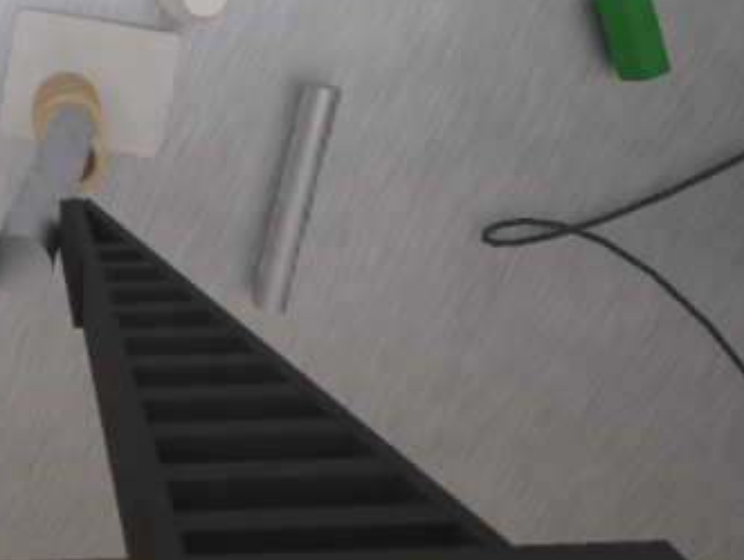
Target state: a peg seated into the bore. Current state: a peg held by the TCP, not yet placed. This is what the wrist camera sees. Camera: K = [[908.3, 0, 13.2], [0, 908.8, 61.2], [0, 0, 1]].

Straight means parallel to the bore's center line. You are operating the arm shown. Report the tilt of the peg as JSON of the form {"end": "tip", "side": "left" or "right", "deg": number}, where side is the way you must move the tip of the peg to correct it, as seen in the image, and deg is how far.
{"end": "tip", "side": "left", "deg": 9.1}

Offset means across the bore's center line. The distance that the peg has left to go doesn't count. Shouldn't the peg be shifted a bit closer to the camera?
No
